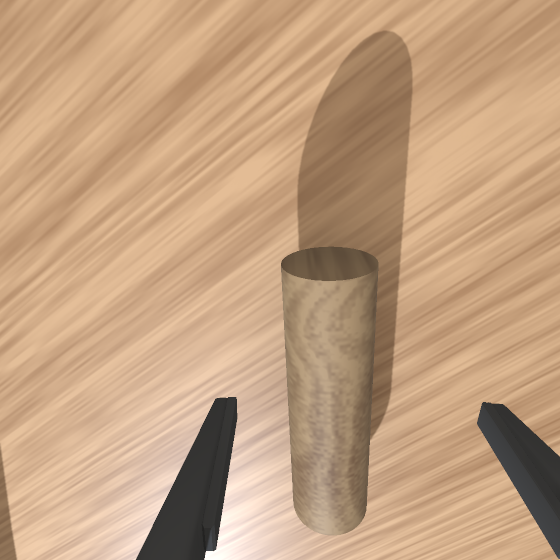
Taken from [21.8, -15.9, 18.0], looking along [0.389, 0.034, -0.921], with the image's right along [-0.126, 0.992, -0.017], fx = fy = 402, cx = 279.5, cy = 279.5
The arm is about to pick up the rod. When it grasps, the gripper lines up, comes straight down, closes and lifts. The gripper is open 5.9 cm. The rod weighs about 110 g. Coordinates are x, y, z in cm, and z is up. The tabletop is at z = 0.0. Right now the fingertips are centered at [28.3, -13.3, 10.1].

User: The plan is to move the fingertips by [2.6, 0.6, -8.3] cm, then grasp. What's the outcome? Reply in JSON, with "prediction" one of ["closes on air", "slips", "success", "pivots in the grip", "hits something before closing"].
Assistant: {"prediction": "success"}
